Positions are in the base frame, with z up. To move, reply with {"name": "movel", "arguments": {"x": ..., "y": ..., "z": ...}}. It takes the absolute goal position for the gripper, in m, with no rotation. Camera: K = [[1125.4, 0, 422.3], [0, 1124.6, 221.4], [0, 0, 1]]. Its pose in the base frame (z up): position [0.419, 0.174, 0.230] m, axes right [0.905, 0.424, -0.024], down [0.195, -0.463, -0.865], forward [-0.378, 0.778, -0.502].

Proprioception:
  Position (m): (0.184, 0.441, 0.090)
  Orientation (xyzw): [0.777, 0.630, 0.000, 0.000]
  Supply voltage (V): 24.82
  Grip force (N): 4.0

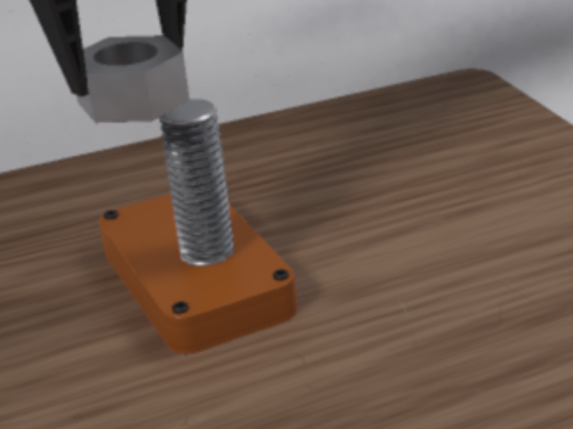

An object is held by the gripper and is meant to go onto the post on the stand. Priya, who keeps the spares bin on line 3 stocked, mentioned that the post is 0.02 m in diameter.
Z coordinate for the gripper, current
0.090 m
